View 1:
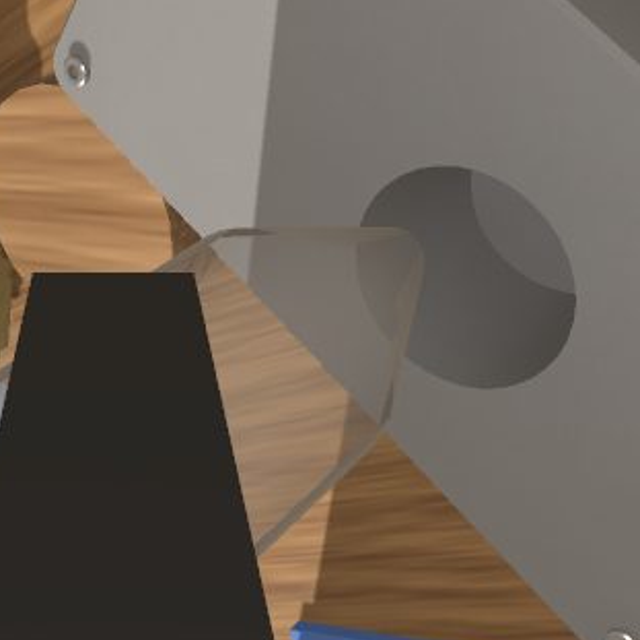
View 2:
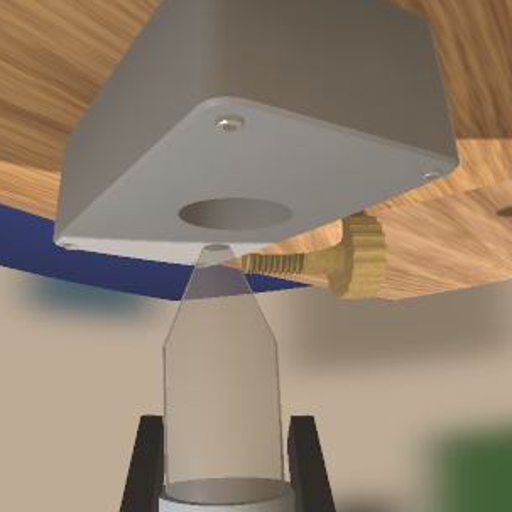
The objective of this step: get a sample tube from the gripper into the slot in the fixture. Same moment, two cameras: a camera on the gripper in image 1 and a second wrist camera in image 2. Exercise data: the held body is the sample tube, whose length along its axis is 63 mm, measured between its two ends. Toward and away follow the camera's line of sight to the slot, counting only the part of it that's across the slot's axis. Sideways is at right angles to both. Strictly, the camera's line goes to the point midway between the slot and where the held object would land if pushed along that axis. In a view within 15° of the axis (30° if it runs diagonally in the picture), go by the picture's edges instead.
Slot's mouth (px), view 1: [458, 280]
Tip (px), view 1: [397, 254]
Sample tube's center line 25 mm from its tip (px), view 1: [261, 361]
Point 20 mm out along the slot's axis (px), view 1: [360, 356]
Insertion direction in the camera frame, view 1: [0.67, -0.40, 0.63]
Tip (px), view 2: [216, 247]
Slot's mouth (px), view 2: [235, 215]
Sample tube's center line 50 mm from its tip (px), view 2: [224, 463]
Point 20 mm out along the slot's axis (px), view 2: [235, 302]
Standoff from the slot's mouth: 6.5 mm
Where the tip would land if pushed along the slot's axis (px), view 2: [216, 220]
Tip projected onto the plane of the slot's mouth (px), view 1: [428, 233]
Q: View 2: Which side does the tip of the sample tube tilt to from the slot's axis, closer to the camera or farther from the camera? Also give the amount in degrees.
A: Farther, 1 degree
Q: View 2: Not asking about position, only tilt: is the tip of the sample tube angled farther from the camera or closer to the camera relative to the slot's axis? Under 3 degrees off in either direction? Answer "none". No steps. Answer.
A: none
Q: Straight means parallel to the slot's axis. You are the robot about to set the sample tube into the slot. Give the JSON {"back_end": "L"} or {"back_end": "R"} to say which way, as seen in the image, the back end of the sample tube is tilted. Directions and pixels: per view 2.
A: {"back_end": "R"}
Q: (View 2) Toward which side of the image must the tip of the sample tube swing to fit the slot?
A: Right
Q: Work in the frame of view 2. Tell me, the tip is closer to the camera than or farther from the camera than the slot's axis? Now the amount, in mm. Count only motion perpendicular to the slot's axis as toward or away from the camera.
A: Farther, 4.4 mm
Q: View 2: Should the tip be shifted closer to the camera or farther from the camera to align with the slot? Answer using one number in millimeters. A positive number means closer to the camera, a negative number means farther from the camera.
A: 4.4
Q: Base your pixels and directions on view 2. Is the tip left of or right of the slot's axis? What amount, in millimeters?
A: Left, 4.3 mm
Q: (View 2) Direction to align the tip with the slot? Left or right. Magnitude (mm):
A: Right, 4.3 mm
